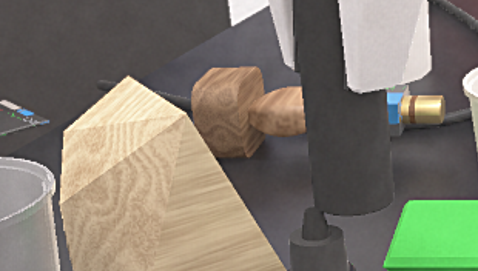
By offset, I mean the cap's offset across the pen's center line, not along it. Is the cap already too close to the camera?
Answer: No

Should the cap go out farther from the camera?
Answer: No

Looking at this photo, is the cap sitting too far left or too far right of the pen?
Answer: It's sitting too far right.
